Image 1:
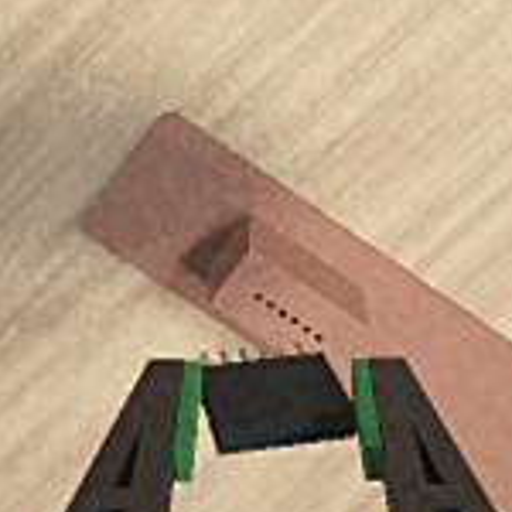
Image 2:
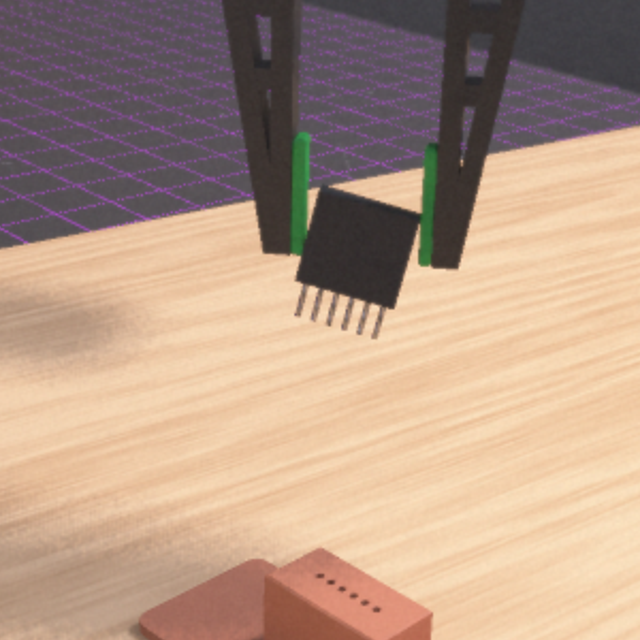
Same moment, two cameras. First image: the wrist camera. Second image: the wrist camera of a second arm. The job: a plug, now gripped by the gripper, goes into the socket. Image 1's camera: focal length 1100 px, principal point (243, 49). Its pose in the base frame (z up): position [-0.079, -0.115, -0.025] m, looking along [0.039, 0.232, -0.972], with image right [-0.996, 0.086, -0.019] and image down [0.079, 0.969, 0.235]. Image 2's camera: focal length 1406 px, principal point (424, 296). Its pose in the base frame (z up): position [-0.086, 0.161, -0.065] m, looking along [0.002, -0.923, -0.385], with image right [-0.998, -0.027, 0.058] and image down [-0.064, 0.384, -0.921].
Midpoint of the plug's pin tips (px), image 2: (336, 327)

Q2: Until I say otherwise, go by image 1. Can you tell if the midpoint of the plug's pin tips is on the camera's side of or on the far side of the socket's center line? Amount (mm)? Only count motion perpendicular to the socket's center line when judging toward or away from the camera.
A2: Camera's side, 15.5 mm

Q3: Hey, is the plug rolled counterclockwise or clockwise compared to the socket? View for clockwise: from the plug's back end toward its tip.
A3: Counterclockwise

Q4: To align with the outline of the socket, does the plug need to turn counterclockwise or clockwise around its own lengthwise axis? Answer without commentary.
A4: Clockwise

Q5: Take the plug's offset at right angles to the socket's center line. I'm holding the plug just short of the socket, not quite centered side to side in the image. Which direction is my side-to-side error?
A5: Leftward.
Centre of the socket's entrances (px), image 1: (288, 317)
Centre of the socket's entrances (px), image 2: (347, 591)
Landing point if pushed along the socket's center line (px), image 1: (254, 232)
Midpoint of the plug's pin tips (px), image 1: (251, 349)
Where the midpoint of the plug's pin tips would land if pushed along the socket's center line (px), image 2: (328, 536)
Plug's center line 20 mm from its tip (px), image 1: (285, 426)
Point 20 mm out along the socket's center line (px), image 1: (290, 379)

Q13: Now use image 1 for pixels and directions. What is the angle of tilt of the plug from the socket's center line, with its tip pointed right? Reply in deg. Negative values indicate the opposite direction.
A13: -12

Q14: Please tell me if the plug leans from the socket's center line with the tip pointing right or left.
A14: Left
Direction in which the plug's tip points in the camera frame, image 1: [-0.19, -0.18, 0.97]
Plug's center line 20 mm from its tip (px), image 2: (368, 211)
